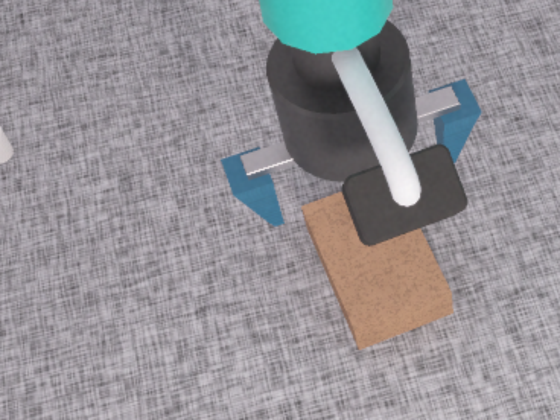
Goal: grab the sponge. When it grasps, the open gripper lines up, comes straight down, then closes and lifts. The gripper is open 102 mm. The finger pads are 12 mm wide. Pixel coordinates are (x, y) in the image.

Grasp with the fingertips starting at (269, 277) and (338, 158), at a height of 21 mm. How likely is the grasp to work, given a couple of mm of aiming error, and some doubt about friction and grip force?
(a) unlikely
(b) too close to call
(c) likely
a
